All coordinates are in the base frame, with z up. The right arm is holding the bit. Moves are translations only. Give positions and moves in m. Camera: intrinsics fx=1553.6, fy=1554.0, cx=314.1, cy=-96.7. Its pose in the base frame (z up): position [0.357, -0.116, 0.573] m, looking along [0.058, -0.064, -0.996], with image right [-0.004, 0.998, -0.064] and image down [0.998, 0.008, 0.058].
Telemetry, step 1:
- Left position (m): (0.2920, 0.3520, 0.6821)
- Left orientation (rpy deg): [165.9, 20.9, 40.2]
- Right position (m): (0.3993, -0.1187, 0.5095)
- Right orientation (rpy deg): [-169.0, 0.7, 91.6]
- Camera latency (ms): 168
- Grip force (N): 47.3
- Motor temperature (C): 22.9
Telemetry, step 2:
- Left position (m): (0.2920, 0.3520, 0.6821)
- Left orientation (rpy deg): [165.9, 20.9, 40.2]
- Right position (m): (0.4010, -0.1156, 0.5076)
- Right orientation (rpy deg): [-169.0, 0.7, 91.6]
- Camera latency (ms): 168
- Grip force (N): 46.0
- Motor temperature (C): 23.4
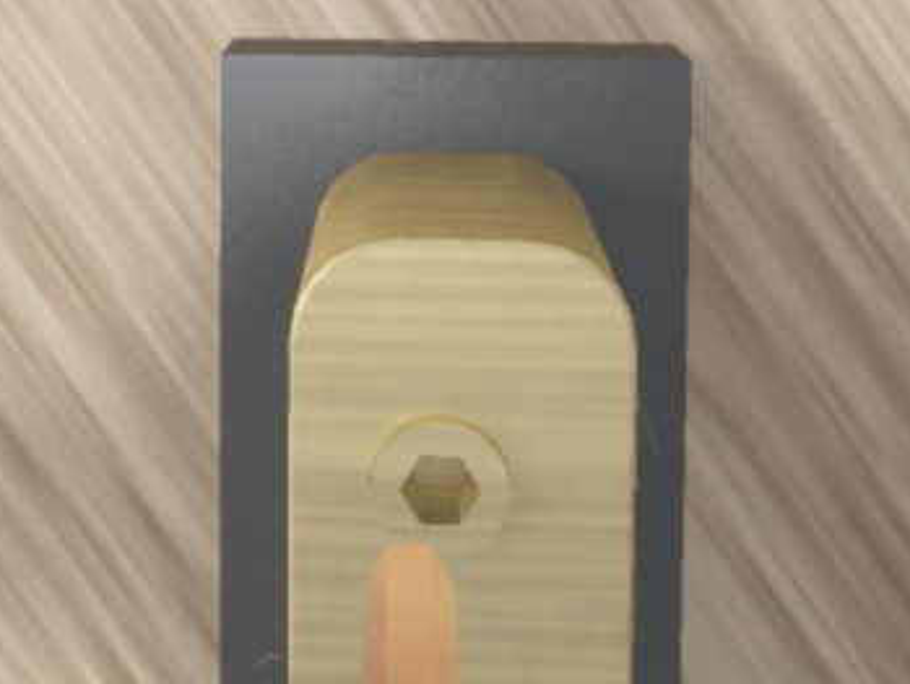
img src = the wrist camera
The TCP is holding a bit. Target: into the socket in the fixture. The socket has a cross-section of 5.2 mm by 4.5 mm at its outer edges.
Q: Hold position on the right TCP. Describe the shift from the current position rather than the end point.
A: (0.0000, 0.0000, 0.0000)
